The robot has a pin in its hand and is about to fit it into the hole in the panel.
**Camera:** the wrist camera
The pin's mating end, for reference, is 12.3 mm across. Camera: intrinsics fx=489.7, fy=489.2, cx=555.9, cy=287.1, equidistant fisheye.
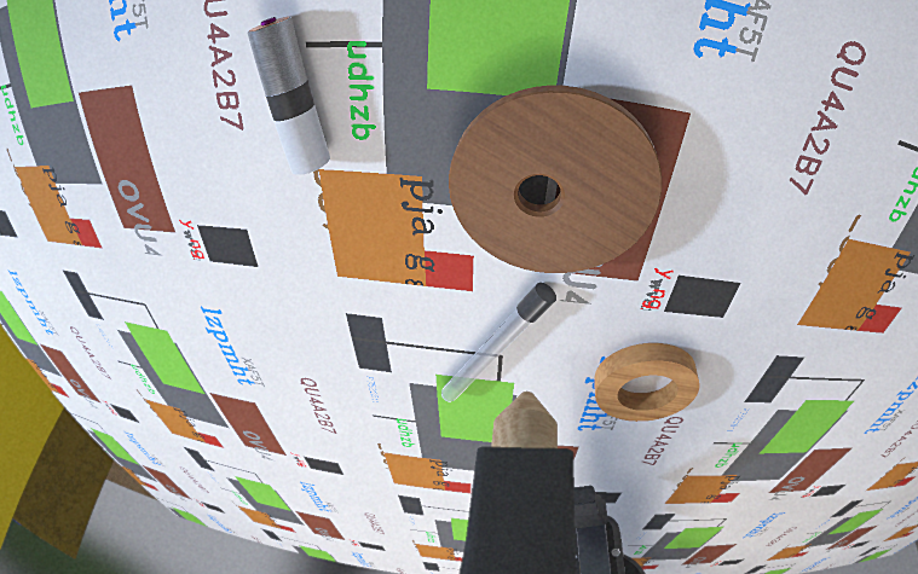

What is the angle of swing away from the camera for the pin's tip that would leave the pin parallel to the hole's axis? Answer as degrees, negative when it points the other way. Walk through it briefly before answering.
Tip at [527, 394]
10 mm back along its center line: [525, 437]
If it were straight, that would be at [525, 437]
The difference has a component of 0.0 px closer to the camera
At about 2.6 px/mm, that's 0.0 / 2.6 = 0.0 mm
Its rear end leans asin(0.0 / 10) = 0° that way
So: 0

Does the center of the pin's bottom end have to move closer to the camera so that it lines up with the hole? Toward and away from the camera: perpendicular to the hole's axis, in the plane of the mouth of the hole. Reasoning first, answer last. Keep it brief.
Tip at [527, 394], hole at [539, 195]
Gap along the axis ≈ 72.4 mm
Pushed straight in, it lands at [539, 198]
Its miss has a component of 2.7 px farther from the camera
Scale that way ≈ 2.73 px/mm
Offset = 2.7 / 2.73 = 1.0 mm
So: yes

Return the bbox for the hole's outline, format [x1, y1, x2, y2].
[517, 177, 561, 213]

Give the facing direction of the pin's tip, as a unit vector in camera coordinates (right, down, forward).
[0.01, -0.68, 0.74]
